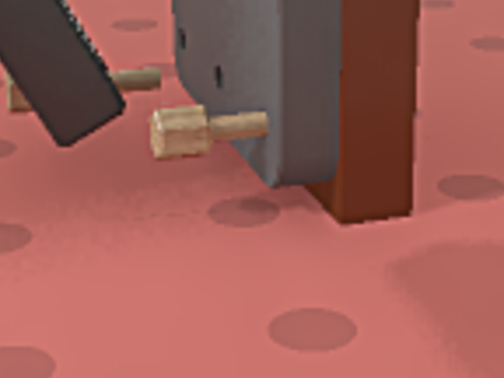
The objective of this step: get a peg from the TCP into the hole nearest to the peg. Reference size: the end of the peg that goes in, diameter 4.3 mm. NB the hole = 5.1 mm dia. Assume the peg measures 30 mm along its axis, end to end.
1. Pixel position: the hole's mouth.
[218, 77]

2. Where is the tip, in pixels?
[159, 78]

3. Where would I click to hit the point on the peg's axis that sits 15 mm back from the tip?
[83, 84]

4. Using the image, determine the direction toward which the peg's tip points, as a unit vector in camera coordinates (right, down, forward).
[0.96, -0.09, 0.25]

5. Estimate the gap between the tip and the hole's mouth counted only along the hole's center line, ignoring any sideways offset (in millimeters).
12

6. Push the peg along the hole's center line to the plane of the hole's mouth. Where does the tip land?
[217, 72]

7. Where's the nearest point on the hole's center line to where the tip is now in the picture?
[161, 83]

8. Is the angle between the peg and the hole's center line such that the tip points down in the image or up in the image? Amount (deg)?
1.3 degrees down

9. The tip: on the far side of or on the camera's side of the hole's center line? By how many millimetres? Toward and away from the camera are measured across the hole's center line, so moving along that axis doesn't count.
Can't tell exactly from this view: probably between 4 mm to the camera's side and 8 mm to the far side. I'd look again from closer, or from another side.

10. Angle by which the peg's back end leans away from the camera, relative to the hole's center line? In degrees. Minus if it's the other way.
2.7

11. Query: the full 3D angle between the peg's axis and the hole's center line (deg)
3.1
